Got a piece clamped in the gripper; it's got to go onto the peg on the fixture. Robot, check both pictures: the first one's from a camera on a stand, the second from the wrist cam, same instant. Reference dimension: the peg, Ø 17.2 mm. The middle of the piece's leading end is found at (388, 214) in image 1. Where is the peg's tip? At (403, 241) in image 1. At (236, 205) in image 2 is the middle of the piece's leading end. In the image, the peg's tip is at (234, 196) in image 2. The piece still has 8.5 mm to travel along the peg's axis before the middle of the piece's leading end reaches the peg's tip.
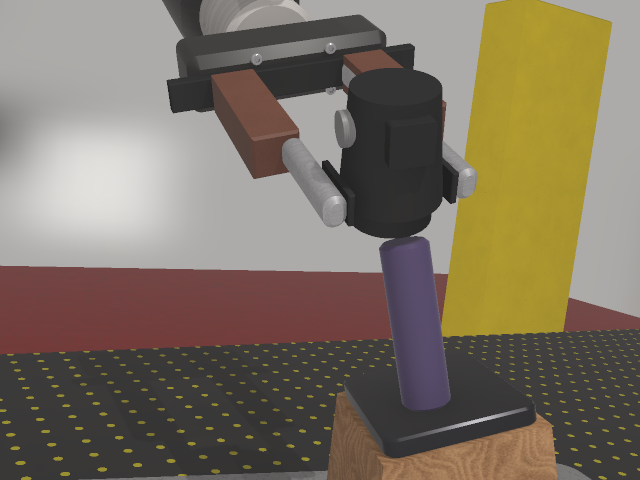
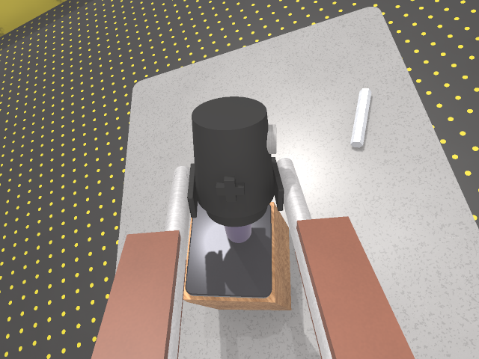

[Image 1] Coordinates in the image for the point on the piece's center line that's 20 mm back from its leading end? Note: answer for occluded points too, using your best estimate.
(391, 164)

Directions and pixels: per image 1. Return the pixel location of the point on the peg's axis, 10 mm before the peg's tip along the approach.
(399, 212)

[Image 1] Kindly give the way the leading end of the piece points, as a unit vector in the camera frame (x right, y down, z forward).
[0.01, 0.81, 0.58]

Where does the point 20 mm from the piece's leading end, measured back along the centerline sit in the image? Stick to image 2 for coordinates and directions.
(233, 170)

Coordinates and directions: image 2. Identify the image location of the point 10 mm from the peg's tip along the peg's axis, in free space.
(233, 188)

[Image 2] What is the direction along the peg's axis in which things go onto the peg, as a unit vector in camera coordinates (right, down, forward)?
[0.03, 0.44, 0.90]

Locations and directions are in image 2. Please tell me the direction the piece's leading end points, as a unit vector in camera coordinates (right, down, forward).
[0.05, 0.79, 0.61]

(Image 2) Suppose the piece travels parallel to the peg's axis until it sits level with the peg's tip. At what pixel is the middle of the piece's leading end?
(237, 211)

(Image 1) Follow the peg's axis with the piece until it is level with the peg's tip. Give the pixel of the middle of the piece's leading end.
(392, 238)

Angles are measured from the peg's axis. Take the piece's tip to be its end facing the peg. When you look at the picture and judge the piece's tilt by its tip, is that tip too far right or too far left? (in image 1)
The tip is too far left.

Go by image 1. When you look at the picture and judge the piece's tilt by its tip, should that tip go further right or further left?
The tip should go further right.

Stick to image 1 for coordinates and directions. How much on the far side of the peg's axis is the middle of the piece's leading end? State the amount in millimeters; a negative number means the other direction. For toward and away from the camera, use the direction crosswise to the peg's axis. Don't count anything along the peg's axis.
7

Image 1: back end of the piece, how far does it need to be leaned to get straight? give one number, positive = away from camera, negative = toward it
+25°

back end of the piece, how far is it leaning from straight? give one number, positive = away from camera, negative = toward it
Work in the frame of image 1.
-25°

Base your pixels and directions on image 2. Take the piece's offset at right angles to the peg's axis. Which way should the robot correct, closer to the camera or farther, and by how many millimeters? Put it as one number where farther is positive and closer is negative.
+8 mm

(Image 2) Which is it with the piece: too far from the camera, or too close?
Too close to the camera, 8 mm.

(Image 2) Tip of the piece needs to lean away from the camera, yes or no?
Yes

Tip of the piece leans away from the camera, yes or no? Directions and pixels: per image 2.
No
